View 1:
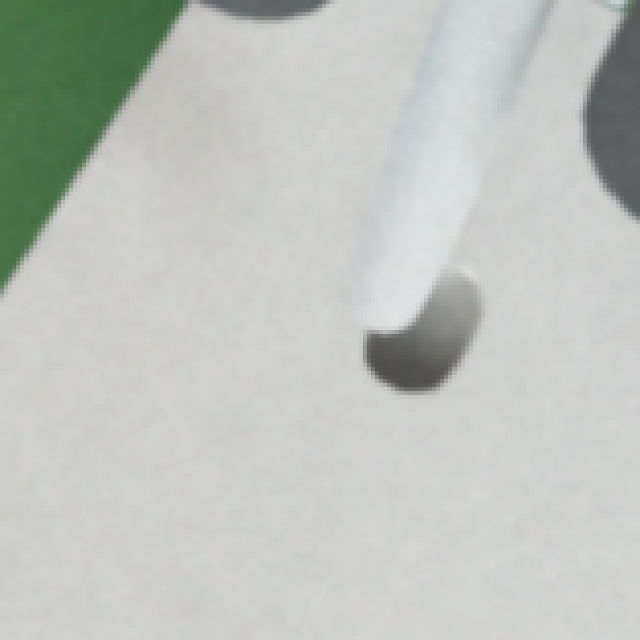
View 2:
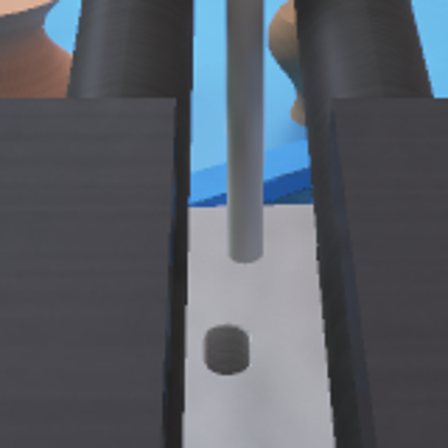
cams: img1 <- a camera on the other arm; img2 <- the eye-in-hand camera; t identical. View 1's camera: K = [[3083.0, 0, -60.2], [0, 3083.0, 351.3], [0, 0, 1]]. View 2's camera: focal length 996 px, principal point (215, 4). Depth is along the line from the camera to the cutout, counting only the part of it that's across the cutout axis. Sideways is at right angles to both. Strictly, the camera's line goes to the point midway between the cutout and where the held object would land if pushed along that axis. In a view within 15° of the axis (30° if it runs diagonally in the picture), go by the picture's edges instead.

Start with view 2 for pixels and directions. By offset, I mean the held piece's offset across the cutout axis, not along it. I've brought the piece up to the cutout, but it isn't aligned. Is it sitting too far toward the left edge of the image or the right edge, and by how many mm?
The right edge, 2.5 mm

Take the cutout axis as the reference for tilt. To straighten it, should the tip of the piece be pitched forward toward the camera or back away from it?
The tip should be pitched back away from the camera.

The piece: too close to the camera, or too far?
Too far
